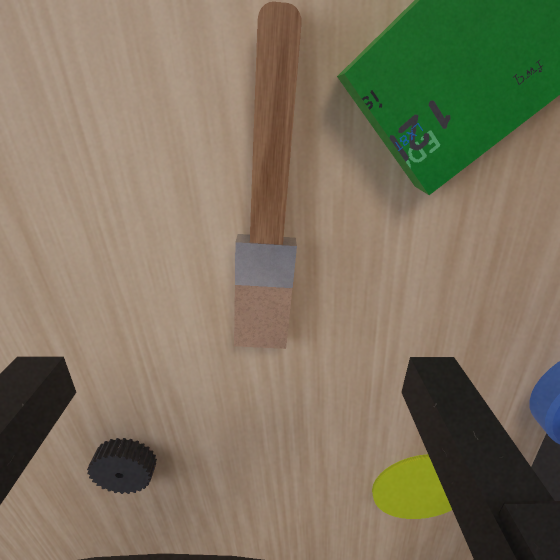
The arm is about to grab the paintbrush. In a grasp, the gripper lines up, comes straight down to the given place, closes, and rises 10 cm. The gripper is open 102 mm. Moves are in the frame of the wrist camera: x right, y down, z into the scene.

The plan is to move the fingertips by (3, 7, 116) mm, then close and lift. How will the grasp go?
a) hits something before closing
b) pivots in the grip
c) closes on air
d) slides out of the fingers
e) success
e

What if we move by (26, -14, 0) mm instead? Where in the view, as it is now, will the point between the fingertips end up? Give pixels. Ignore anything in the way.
(323, 326)

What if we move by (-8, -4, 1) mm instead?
(212, 358)

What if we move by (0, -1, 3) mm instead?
(240, 367)
